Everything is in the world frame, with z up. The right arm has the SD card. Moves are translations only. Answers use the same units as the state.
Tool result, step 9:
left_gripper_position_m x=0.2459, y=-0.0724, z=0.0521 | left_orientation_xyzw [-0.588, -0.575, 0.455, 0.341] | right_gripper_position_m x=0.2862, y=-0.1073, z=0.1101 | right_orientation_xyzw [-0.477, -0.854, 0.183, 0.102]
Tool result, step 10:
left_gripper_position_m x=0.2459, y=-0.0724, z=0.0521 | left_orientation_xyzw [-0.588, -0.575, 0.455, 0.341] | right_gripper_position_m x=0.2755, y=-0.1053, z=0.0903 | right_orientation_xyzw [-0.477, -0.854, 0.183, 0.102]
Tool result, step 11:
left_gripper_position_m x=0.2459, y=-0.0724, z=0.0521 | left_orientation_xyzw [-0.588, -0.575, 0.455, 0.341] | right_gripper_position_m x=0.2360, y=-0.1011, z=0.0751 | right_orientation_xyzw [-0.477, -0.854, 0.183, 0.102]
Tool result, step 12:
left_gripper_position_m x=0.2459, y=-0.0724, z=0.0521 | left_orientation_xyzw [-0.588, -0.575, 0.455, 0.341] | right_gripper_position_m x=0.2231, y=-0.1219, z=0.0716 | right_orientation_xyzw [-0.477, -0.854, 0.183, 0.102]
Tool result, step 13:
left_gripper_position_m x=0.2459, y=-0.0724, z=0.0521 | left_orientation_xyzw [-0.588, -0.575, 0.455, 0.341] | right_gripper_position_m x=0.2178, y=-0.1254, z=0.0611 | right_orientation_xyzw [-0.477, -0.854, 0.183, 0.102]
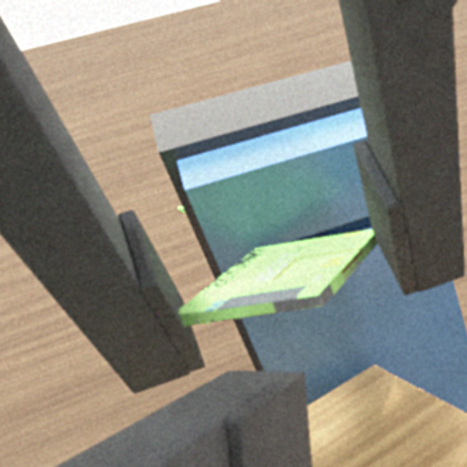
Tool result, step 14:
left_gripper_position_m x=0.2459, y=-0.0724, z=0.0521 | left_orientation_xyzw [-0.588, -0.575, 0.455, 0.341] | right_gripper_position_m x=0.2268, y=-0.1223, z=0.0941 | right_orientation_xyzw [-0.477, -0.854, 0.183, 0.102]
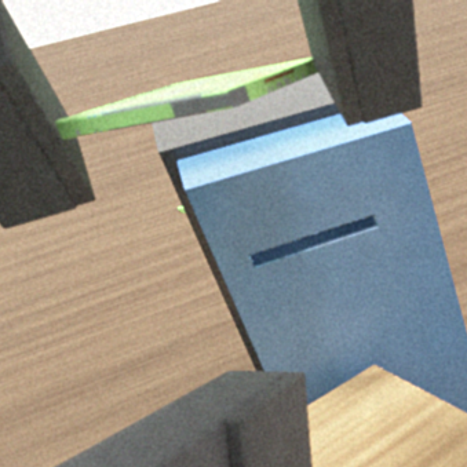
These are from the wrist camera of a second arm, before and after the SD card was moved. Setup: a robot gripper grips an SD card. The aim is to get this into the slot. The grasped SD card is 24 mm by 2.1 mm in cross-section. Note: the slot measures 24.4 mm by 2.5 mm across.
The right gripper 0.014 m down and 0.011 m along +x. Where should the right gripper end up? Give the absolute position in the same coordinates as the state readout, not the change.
x=0.2378, y=-0.1223, z=0.0801
